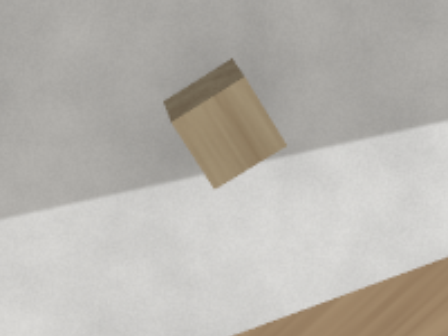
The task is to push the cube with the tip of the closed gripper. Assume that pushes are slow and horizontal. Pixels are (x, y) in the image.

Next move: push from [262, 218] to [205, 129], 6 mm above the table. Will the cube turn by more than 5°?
Yes.
